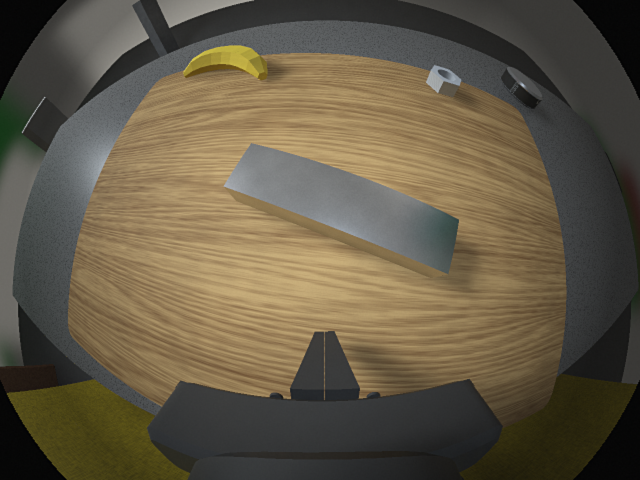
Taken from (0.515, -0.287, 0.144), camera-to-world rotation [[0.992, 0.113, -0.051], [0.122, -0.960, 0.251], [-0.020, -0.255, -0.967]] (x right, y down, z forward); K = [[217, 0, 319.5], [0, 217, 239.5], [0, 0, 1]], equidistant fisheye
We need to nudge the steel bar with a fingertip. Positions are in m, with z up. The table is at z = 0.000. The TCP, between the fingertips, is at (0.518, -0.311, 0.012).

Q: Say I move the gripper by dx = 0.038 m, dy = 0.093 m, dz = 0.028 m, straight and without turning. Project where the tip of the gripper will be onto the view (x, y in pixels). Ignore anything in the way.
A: (408, 179)

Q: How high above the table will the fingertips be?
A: 0.040 m

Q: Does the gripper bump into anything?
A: No.
